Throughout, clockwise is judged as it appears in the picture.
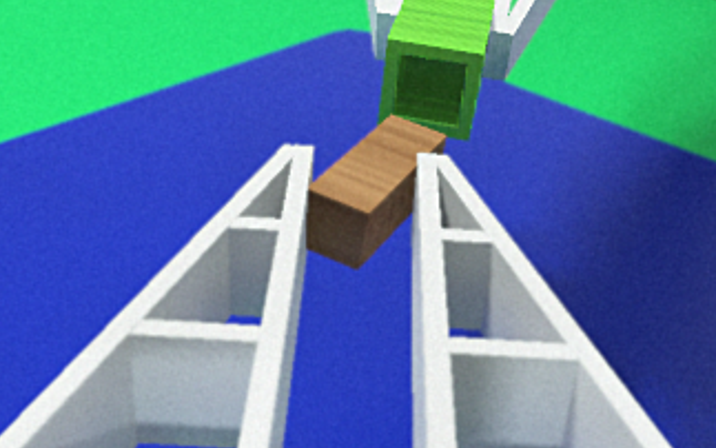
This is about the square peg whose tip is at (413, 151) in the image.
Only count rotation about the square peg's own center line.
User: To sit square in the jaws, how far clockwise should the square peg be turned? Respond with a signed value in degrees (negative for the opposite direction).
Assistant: -7
